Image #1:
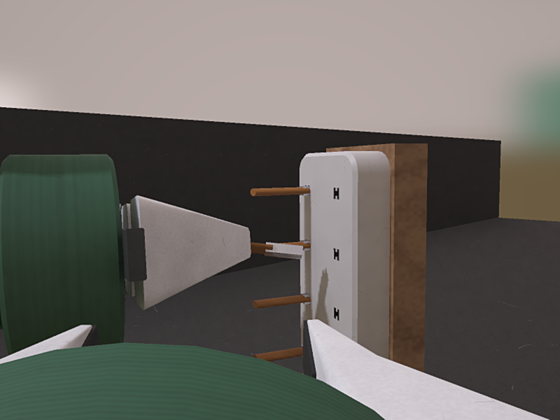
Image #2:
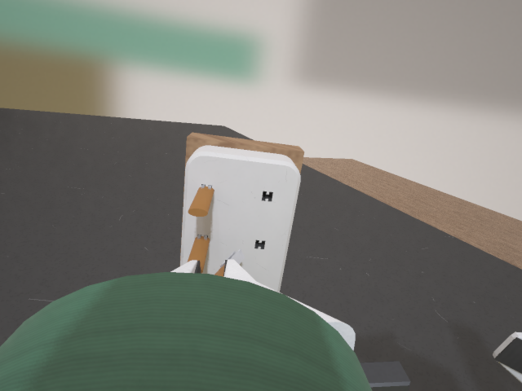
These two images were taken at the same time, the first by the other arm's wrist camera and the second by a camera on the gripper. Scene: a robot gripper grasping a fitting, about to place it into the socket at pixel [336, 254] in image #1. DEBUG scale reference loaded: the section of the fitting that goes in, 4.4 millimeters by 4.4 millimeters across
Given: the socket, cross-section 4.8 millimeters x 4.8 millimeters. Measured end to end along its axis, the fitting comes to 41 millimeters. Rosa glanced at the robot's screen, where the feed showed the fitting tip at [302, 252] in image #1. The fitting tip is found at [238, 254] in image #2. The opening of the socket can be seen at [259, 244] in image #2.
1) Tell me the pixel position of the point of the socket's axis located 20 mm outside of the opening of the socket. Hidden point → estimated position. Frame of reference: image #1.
[293, 258]
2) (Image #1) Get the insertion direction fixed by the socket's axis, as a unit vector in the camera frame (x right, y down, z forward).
[0.92, -0.05, 0.38]
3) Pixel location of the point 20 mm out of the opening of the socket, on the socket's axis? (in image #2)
[262, 266]
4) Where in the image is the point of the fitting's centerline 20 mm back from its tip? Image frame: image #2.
[223, 272]
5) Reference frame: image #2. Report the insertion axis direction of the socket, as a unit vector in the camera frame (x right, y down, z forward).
[-0.05, -0.34, 0.94]
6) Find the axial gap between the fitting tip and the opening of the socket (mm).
11.5 mm
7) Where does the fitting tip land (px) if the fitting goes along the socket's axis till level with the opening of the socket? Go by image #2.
[239, 242]
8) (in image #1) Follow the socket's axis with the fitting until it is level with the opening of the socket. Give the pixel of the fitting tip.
[325, 250]
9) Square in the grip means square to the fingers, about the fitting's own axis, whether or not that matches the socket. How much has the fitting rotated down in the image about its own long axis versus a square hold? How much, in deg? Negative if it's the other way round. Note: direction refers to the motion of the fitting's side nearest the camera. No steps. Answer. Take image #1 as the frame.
-25
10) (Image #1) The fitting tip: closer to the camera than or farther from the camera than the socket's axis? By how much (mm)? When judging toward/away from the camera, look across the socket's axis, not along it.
Farther, 10.3 mm
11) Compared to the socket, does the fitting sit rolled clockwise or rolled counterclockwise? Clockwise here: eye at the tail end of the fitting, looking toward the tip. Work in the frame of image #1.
Counterclockwise
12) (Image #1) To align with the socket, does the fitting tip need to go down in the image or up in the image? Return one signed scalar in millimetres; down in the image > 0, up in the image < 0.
2.0
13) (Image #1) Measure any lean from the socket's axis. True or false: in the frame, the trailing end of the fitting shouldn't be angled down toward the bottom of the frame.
False
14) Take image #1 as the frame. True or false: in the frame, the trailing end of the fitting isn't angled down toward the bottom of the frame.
True
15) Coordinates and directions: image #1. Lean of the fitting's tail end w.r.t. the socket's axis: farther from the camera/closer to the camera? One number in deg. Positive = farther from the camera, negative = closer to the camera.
17
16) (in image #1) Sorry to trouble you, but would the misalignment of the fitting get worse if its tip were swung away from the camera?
No
